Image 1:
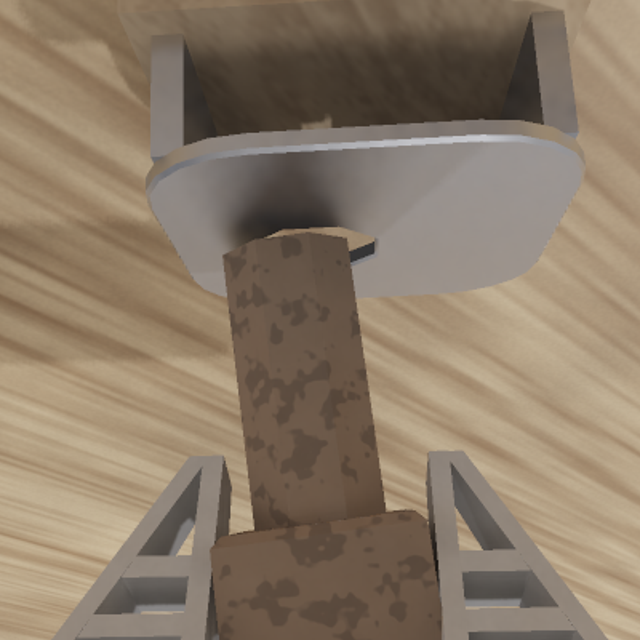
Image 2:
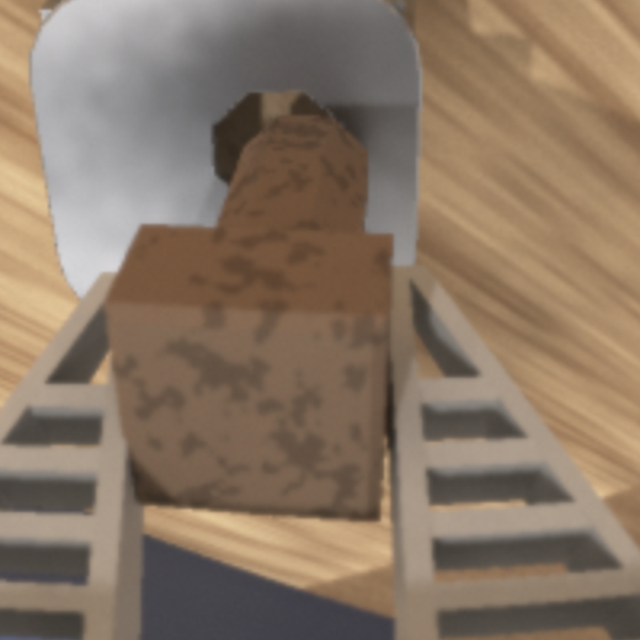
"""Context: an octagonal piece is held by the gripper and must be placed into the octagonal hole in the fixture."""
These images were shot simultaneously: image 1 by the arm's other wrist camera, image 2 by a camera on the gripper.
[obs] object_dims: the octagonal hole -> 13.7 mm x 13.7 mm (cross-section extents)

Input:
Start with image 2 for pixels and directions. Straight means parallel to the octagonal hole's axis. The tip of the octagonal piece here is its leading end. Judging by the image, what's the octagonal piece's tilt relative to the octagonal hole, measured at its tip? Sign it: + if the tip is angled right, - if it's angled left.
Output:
5°

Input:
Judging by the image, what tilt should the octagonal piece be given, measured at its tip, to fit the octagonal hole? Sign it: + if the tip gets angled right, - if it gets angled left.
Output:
-5°

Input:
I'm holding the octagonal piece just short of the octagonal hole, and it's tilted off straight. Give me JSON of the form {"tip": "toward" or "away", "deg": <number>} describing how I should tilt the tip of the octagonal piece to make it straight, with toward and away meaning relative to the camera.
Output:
{"tip": "toward", "deg": 3}

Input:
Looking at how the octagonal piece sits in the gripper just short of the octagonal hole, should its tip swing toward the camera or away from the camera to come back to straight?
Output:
Its tip should swing 3° toward the camera.

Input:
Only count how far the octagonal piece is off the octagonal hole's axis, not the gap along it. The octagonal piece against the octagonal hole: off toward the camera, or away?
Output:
away

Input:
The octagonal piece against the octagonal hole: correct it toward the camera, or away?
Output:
toward the camera

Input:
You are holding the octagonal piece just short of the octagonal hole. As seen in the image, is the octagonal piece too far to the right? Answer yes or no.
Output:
Yes

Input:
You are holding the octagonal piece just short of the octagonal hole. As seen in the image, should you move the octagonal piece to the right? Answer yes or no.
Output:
No
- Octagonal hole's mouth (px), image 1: (314, 251)
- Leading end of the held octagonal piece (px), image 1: (286, 253)
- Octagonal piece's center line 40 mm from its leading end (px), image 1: (335, 628)
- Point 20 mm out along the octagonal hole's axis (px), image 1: (321, 426)
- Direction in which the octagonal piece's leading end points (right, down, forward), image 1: [-0.13, -0.97, 0.19]
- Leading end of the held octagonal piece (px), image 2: (306, 172)
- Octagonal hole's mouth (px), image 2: (278, 150)
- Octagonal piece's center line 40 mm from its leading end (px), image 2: (252, 405)
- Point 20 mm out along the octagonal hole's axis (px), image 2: (270, 255)
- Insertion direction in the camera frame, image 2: [0.04, -0.47, 0.88]
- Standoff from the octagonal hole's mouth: 0.9 mm
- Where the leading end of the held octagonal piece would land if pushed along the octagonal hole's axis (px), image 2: (306, 168)
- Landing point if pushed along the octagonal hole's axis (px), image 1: (286, 245)

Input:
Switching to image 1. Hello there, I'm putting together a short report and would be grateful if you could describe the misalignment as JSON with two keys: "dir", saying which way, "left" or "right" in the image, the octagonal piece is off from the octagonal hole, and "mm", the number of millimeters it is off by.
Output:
{"dir": "left", "mm": 3.1}

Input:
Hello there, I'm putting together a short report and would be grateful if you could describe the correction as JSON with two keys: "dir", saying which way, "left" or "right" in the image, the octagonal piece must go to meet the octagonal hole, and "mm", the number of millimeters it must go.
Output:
{"dir": "right", "mm": 3.1}

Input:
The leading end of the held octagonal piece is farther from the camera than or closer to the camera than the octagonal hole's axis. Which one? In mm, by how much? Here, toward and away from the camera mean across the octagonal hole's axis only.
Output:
Closer, 2.1 mm

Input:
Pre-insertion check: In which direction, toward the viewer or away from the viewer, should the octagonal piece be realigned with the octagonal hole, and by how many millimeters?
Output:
Away from the viewer, 2.1 mm
